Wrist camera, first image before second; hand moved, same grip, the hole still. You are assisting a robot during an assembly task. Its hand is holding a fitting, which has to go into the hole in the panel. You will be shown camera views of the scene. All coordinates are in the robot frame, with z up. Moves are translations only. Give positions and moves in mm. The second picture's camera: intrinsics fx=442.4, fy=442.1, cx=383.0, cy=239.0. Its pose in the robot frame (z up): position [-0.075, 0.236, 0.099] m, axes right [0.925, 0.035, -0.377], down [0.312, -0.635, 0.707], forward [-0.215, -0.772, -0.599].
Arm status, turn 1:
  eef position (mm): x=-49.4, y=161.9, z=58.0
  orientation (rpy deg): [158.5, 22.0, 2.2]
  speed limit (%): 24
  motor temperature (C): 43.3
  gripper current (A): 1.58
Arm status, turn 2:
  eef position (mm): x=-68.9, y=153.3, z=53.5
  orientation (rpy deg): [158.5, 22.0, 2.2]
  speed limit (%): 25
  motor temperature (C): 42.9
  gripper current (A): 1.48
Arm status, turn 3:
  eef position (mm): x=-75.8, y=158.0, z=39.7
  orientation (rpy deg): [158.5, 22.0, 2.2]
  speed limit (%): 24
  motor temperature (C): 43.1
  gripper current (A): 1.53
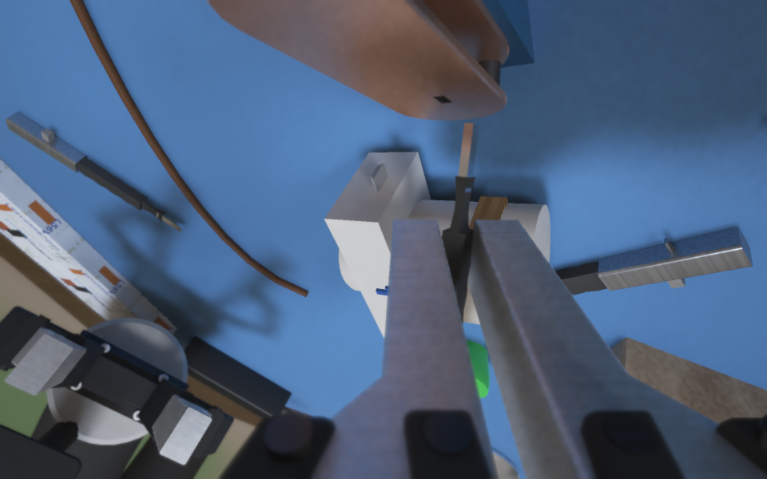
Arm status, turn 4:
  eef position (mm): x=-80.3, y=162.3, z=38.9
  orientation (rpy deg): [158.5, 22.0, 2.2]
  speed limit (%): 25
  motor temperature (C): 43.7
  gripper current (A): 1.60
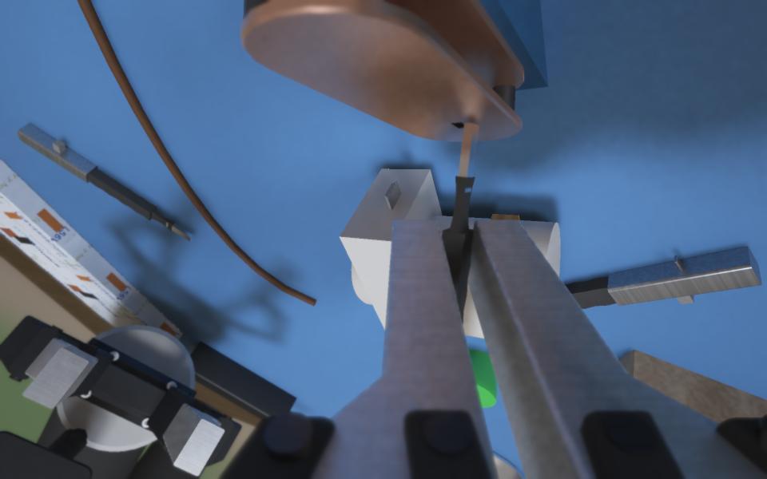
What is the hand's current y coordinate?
162.3
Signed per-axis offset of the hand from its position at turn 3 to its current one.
x=-4.5, y=4.3, z=-0.8
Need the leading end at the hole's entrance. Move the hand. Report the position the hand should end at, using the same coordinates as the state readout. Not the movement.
x=-82.9, y=159.9, z=37.0
